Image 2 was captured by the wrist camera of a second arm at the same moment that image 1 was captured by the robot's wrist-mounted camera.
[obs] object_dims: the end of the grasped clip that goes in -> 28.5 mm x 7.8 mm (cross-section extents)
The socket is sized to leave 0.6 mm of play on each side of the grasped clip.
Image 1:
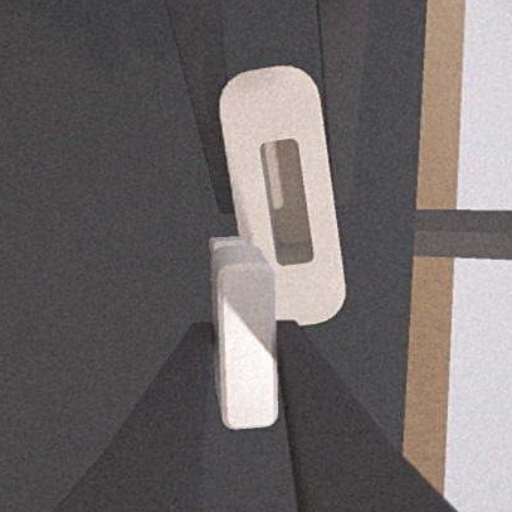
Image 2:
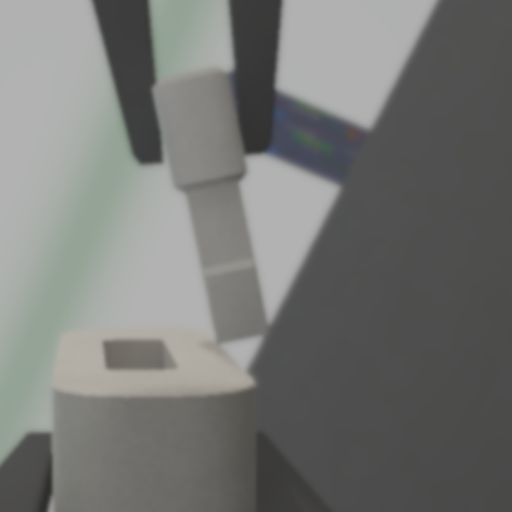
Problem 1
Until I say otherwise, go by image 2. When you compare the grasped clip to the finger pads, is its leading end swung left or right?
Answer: Right

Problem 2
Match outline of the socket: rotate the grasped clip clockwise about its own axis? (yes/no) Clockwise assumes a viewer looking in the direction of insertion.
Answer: No

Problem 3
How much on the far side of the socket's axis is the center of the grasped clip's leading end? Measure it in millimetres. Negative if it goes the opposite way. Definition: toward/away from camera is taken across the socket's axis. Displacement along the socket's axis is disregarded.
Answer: 20

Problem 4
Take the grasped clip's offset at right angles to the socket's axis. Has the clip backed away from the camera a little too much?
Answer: Yes

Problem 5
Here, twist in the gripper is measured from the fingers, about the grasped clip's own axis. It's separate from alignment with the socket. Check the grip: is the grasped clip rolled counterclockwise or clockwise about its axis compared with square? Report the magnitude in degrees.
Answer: 0°
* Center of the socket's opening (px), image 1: (287, 203)
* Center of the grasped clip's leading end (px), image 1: (227, 289)
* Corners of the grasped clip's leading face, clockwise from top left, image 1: (209, 237), (242, 236), (245, 339), (213, 342)
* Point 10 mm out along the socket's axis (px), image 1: (286, 211)
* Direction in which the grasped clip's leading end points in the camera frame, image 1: [-0.12, -0.15, 0.98]
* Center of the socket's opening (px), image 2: (137, 353)
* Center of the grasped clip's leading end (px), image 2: (241, 328)
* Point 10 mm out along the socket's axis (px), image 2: (136, 279)
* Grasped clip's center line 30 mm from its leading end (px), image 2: (201, 137)
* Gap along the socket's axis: 1 mm
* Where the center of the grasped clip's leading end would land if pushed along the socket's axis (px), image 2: (241, 334)
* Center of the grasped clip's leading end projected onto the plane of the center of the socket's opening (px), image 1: (227, 288)
